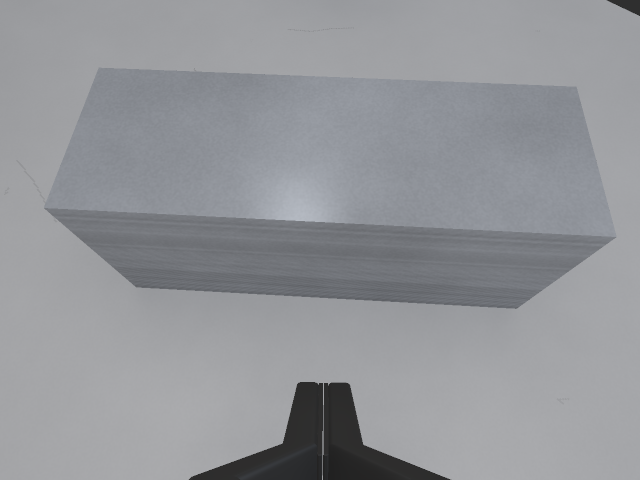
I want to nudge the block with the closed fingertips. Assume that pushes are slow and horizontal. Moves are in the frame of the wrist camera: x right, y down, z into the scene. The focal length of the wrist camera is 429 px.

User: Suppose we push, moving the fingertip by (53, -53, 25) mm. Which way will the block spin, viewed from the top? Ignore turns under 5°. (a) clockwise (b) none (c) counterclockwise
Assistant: c

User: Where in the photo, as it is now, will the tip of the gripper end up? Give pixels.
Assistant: (484, 218)

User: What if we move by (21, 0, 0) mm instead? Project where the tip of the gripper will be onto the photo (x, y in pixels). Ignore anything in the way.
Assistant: (402, 408)

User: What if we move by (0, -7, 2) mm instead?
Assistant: (323, 379)
